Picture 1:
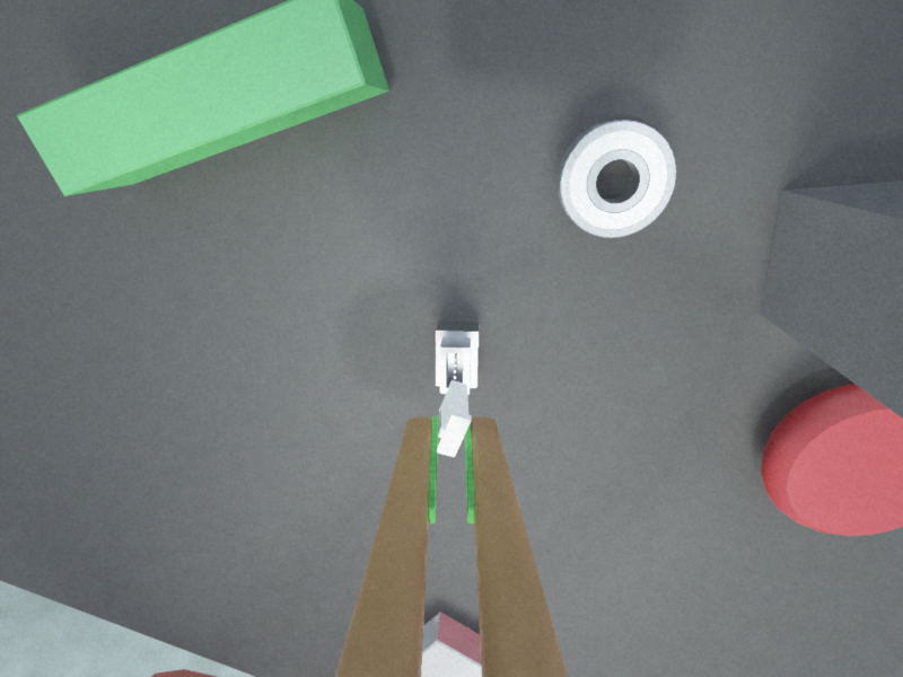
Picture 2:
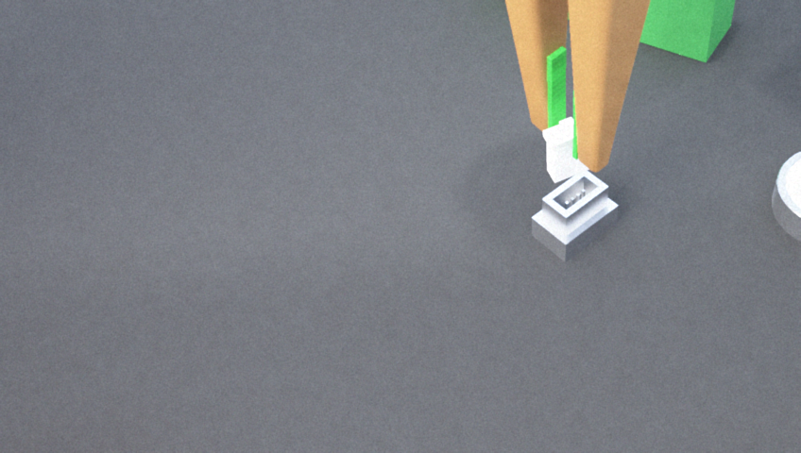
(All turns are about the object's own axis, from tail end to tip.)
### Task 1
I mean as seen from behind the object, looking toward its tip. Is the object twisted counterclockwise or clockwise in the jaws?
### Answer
clockwise
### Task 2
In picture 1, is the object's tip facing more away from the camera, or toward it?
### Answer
away
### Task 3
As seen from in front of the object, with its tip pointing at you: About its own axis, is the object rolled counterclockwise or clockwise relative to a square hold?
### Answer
counterclockwise
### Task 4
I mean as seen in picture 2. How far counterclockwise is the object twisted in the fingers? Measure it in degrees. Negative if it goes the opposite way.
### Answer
-19
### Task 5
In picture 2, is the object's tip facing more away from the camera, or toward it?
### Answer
away
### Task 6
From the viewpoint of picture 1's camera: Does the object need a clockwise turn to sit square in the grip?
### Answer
no
